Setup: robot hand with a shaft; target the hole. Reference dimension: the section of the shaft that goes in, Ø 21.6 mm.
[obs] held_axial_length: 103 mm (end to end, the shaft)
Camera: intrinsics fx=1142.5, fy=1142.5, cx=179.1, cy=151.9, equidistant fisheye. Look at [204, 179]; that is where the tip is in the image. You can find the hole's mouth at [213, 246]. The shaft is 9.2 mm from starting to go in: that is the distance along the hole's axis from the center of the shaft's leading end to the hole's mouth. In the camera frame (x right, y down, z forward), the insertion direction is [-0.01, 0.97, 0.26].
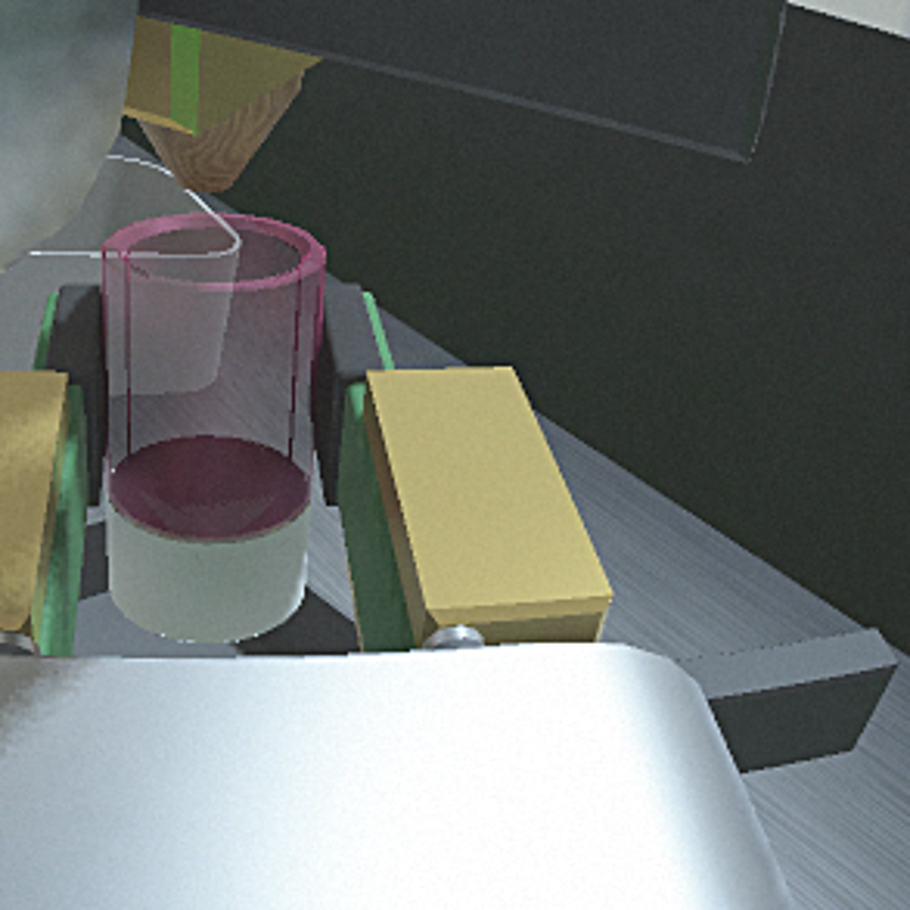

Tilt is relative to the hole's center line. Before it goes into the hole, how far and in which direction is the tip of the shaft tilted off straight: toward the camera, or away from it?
9° away from the camera
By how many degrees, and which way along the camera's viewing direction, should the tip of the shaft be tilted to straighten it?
9° toward the camera
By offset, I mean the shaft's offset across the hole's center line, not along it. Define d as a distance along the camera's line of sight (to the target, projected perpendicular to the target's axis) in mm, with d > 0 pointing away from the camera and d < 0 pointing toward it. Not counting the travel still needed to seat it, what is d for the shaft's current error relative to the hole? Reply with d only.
-2.0
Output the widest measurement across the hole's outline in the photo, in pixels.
176 px
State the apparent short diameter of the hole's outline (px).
59 px
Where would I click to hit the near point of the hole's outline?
[213, 278]
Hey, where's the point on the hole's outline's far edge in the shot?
[213, 219]
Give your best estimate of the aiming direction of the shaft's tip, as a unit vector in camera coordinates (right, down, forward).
[-0.02, 0.91, 0.41]
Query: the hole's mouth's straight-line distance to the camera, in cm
14.1 cm
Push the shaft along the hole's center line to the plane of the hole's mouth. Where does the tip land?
[203, 252]
